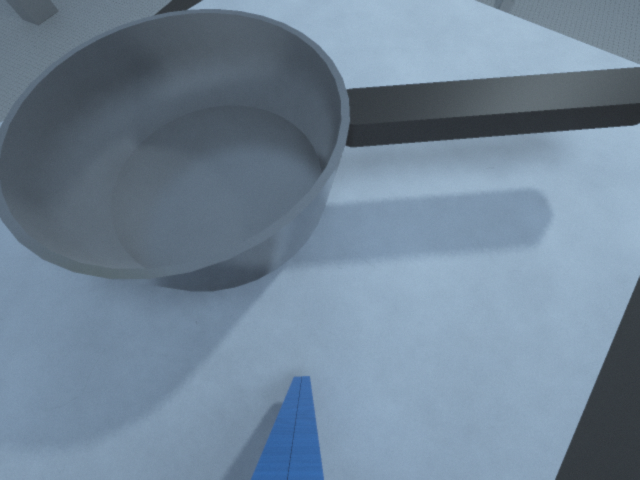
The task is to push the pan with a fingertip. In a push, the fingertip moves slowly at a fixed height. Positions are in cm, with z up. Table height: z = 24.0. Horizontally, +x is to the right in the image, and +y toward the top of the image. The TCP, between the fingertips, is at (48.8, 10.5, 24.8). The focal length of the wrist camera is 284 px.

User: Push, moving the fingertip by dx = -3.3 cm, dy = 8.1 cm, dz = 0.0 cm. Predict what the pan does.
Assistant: It slides along with almost no turn.
